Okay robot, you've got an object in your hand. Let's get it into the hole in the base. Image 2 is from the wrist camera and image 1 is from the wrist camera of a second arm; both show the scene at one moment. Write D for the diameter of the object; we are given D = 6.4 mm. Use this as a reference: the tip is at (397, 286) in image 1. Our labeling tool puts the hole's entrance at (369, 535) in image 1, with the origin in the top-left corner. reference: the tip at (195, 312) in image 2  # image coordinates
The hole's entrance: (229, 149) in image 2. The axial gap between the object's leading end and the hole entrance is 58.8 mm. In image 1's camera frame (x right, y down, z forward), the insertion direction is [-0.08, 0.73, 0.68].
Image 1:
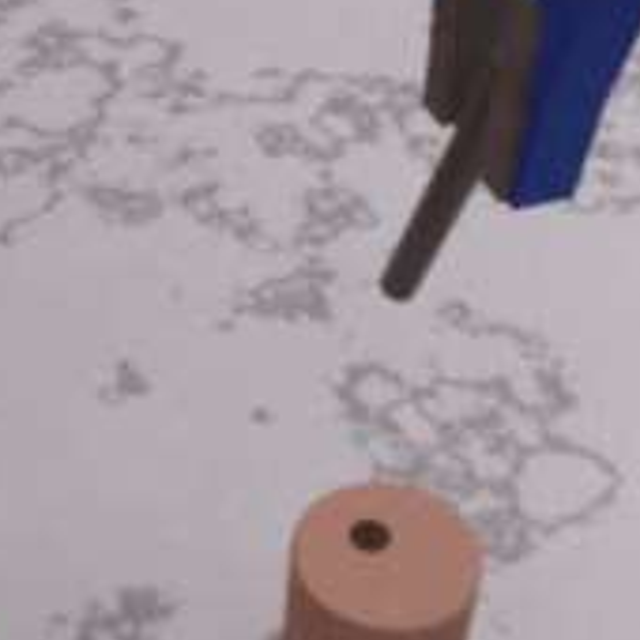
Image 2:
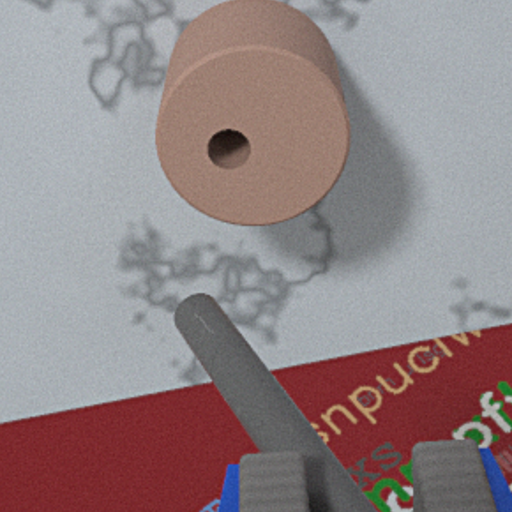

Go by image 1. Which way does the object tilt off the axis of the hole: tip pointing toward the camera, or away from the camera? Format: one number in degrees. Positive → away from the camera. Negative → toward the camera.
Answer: 19

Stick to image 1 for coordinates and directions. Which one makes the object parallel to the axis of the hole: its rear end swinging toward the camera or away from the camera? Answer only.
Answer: Away

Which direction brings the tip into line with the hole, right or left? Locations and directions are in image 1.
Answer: Right

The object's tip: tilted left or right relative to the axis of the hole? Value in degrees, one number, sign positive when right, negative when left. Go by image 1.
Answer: -10

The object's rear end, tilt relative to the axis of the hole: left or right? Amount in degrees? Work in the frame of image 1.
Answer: 10° right

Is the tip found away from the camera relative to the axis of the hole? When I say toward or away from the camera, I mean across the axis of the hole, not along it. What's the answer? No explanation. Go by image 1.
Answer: Yes

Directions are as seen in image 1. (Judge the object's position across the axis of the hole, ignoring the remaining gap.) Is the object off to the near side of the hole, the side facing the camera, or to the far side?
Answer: far
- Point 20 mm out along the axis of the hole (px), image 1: (380, 464)
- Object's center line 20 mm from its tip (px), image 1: (430, 224)
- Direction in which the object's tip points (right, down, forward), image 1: [-0.21, 0.43, 0.88]
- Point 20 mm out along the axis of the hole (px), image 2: (226, 194)
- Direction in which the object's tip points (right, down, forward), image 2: [-0.41, -0.31, 0.86]
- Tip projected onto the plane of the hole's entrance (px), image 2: (209, 148)
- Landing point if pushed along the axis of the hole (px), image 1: (364, 521)
